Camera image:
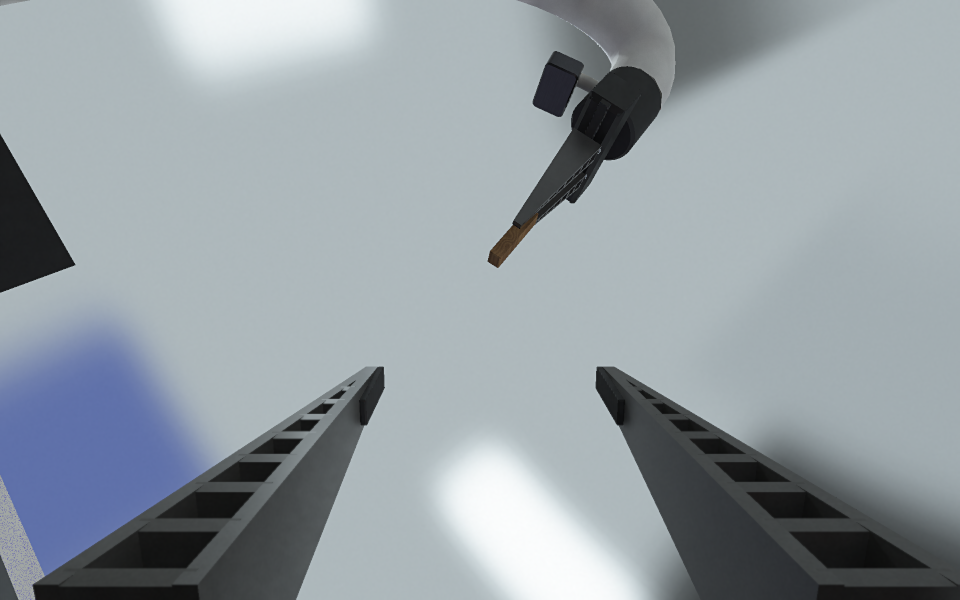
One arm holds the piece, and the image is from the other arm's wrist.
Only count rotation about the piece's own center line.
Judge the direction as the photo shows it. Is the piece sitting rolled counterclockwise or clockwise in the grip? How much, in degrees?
Counterclockwise, 5 degrees
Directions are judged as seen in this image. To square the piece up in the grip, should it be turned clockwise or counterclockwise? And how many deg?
Clockwise, 5 degrees
